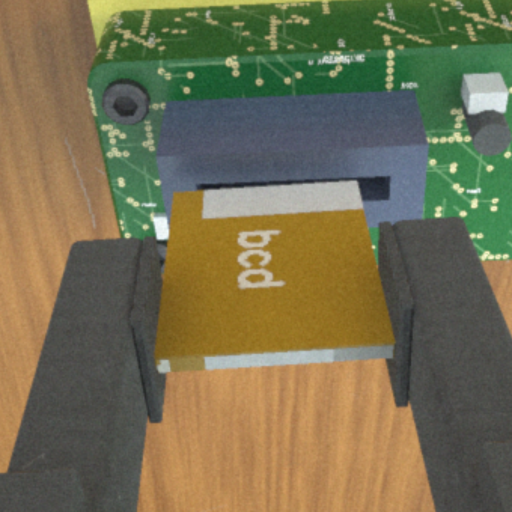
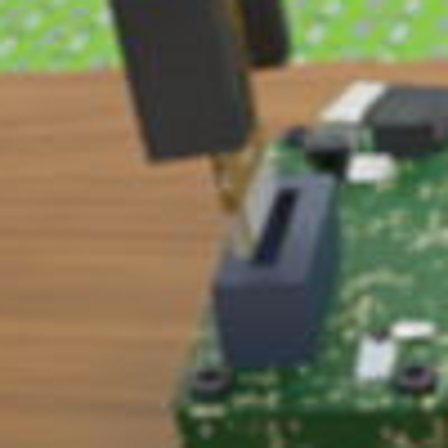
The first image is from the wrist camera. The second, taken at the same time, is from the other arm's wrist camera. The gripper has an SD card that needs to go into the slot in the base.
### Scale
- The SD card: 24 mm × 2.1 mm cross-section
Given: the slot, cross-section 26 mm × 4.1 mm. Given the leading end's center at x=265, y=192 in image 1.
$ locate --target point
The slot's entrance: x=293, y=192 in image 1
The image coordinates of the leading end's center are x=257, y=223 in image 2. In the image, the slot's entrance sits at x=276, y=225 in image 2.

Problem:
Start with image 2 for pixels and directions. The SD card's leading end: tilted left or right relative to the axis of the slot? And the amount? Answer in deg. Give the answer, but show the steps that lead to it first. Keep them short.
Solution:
Leading end at x=257, y=223
10 mm back along its center line: x=242, y=160
If it were straight, that would be at x=249, y=161
The difference has a component of 6.4 px left
At about 6.92 px/mm, that's 6.4 / 6.92 = 0.9 mm
Its tail end leans asin(0.9 / 10) = 5° that way, so its leading end points right
Answer: Right, 5°
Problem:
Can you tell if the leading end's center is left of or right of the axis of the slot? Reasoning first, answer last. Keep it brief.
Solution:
Leading end at x=257, y=223, slot at x=276, y=225
Gap along the axis ≈ 2.3 mm
Pushed straight in, it lands at x=259, y=237
Its miss has a component of 18.2 px left
Scale that way ≈ 6.72 px/mm
Offset = 18.2 / 6.72 = 2.7 mm
Answer: Left
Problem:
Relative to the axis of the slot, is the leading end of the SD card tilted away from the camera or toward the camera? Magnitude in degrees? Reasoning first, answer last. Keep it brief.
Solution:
Leading end at x=257, y=223
10 mm back along its center line: x=242, y=160
If it were straight, that would be at x=249, y=161
The difference has a component of 1.6 px away from the camera
At about 2.74 px/mm, that's 1.6 / 2.74 = 0.6 mm
Its tail end leans asin(0.6 / 10) = 3° that way, so its leading end points toward the camera
Answer: Toward, 3°
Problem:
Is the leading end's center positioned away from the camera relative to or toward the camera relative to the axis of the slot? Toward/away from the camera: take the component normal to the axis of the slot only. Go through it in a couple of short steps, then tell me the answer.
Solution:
Image 2: leading end at x=257, y=223, slot at x=276, y=225
Image 1: leading end at x=265, y=192, slot at x=293, y=192
Let g be the gap along the axis, d the offset away from image 2's camera, and s the offset to the right in image 2
s ≈ -2.7 mm
In image 2 it looks 0.7 mm out along the axis: 0.9 g + 0.44 d = 0.7
In image 1 it looks -3.7 mm across the axis (right is positive): 0.98 d + 0.22 s = -3.7
Solving: g = 2.3 mm, d = -3.2 mm
Answer: Toward
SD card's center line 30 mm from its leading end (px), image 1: x=274, y=345
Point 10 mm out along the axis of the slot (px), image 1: x=295, y=240
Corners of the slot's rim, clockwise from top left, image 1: x=195, y=184, x=390, y=175, x=389, y=200, x=199, y=208
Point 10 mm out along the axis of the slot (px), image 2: x=268, y=164
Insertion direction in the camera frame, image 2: [0.06, 0.86, 0.50]
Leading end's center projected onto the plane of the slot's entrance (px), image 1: x=265, y=181
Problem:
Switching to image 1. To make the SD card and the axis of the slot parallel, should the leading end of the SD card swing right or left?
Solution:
Right
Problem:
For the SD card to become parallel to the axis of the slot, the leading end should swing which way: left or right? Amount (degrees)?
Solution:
Right, 2°
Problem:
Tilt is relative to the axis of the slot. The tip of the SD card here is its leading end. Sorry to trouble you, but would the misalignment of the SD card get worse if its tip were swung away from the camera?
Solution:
Yes
